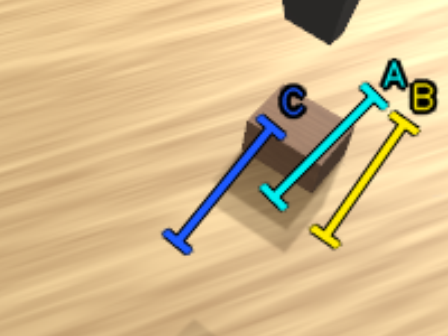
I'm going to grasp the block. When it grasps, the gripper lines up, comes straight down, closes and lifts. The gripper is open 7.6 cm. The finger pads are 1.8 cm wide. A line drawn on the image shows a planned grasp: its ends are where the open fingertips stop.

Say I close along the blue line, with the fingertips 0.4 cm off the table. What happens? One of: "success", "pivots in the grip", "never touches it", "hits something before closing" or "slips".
hits something before closing
